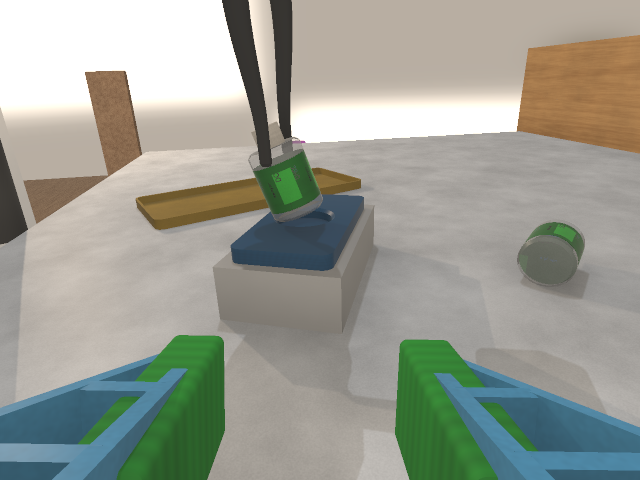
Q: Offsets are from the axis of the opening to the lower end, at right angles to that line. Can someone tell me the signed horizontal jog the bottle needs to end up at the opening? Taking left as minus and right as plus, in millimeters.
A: +2.8 mm
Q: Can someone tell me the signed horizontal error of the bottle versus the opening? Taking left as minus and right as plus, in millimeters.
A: -2.8 mm
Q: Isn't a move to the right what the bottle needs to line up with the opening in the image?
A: Yes
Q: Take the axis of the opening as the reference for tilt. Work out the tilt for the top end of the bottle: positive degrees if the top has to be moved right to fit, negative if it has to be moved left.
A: +19°
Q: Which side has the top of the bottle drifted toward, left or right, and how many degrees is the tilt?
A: Left, 19°
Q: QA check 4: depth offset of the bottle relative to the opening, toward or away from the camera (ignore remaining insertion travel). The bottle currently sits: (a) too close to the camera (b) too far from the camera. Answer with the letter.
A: a
